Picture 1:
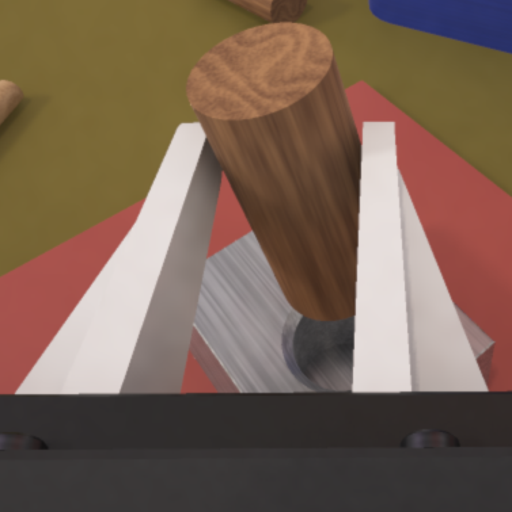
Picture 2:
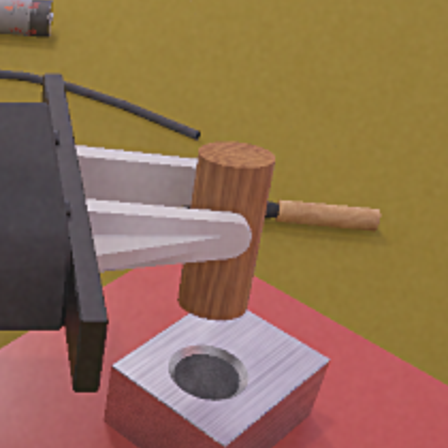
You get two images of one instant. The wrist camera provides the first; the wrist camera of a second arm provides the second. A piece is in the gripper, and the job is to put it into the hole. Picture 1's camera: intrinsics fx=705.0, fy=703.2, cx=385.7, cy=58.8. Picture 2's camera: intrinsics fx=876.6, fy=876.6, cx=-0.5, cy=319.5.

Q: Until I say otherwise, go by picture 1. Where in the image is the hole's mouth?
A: (343, 334)
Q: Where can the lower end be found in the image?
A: (337, 268)
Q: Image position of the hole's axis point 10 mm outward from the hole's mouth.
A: (341, 306)
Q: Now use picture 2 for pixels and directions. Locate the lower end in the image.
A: (212, 303)
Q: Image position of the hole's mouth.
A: (208, 371)
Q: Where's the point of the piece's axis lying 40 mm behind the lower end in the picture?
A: (234, 168)
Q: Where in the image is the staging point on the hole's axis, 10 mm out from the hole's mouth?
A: (213, 347)
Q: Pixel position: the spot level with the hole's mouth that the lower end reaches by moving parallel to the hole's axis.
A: (196, 372)
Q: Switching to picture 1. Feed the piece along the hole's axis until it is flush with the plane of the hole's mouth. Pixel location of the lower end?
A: (344, 352)
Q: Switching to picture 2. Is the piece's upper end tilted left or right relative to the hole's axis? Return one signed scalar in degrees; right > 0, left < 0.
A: -3
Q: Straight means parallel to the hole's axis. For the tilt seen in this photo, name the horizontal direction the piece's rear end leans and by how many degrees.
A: Left, 3°
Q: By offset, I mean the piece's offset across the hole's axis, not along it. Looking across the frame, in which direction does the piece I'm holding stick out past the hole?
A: To the left.
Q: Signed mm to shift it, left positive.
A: -3.3 mm
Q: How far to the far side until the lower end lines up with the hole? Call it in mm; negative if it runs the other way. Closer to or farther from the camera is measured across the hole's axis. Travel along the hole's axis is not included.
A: 1.7
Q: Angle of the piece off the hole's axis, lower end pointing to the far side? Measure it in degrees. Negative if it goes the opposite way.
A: -10
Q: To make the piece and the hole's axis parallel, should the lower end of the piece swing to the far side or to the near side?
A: far side
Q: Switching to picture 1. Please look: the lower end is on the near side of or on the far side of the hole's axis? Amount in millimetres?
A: near side, 3.7 mm
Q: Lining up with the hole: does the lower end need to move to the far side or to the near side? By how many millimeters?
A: far side, 3.7 mm
